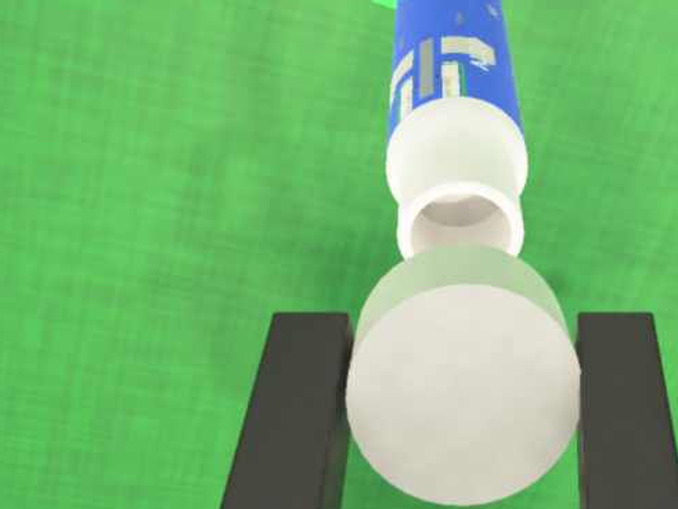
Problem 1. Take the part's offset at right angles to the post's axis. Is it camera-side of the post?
Yes.
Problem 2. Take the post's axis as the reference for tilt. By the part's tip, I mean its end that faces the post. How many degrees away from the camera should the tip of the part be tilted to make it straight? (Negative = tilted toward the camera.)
-17.9°
